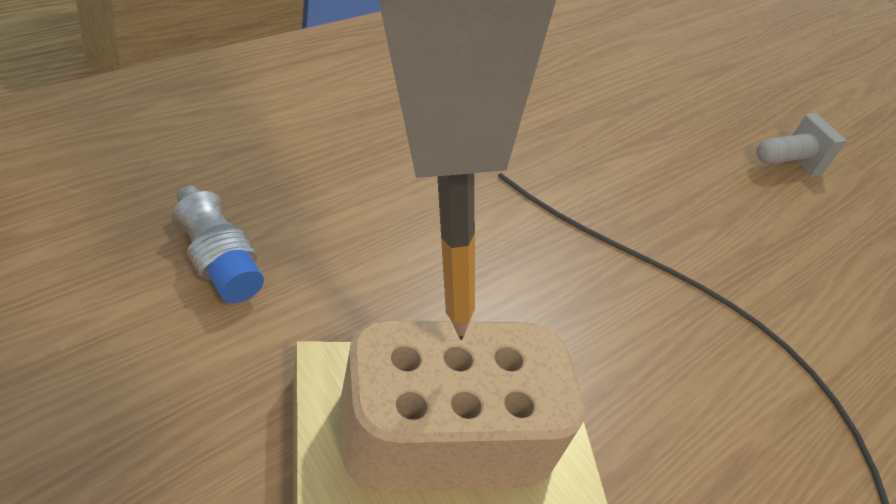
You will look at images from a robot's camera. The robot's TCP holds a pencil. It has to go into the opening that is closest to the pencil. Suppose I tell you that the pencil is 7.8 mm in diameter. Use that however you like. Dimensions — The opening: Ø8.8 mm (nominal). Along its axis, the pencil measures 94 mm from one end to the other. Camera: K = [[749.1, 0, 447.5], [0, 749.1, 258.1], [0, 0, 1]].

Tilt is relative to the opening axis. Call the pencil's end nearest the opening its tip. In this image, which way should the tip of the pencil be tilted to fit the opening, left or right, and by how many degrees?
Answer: Left, 10 degrees
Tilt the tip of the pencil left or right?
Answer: Left
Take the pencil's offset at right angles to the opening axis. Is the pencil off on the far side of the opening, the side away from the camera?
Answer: No
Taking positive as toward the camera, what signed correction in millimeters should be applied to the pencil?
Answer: -2.3 mm
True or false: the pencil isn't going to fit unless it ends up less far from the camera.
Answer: False
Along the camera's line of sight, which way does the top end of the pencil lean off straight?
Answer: Toward the camera
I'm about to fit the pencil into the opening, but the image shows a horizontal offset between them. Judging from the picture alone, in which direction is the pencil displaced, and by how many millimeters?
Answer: Left, 1.2 mm.
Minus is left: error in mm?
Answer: -1.2 mm
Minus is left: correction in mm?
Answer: 1.2 mm
